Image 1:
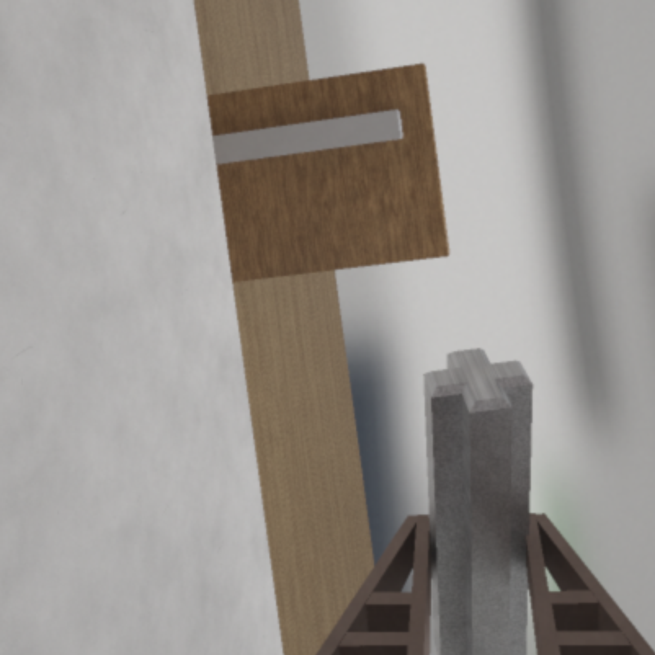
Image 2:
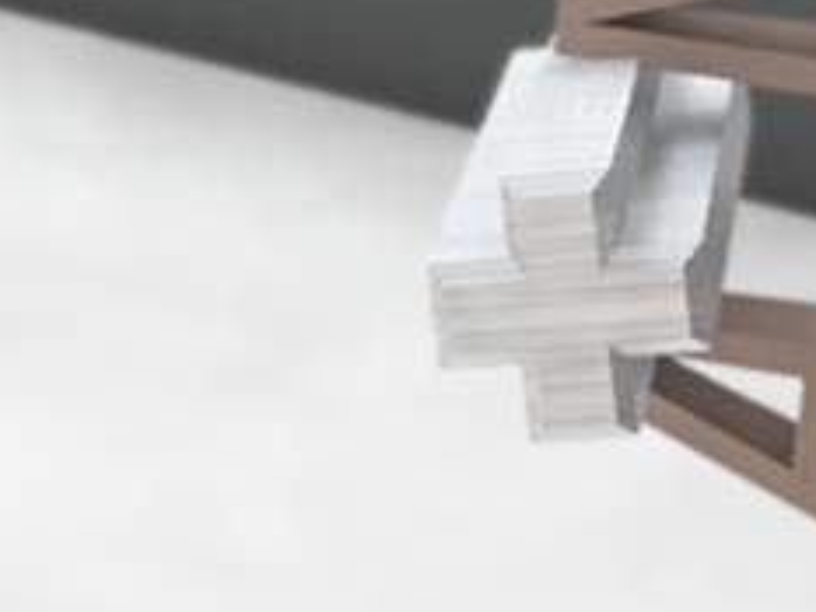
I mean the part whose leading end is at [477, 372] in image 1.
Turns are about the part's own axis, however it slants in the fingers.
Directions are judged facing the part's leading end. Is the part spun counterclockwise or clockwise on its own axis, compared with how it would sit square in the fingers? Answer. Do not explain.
counterclockwise

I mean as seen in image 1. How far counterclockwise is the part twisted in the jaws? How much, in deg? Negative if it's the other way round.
12
